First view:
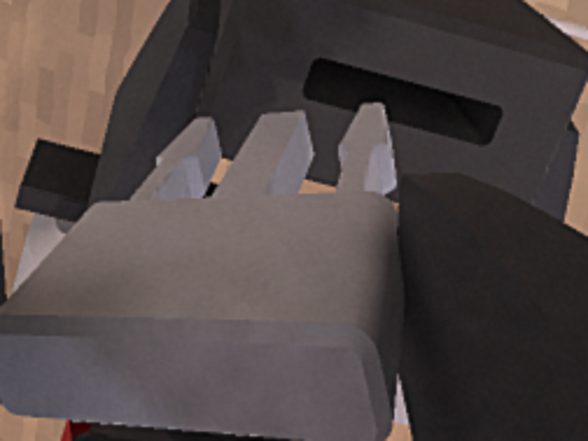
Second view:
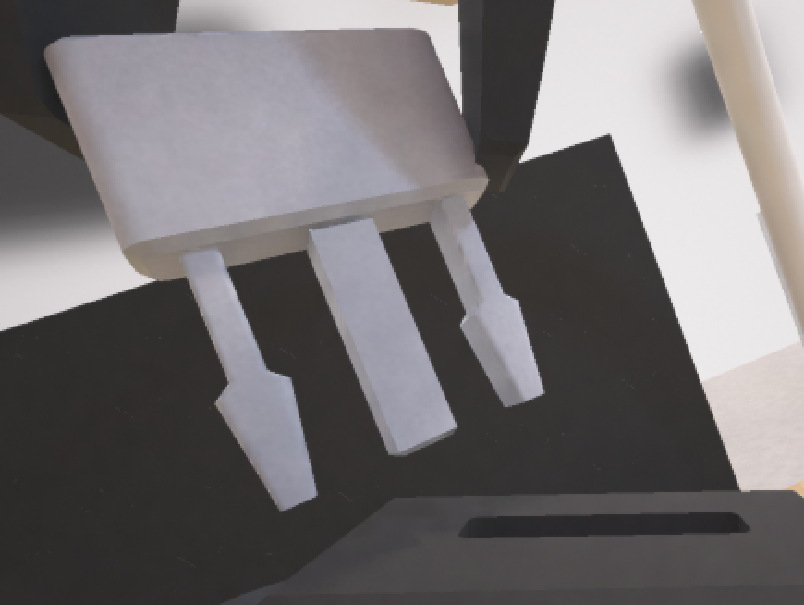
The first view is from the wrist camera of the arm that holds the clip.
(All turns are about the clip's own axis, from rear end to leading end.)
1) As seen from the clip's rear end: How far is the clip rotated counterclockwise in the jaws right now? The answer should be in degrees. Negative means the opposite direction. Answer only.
13
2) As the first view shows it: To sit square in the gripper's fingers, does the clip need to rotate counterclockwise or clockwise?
clockwise
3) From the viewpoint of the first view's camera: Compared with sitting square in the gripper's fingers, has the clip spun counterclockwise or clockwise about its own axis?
counterclockwise
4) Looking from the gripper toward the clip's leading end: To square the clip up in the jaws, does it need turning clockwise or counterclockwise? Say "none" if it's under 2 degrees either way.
clockwise
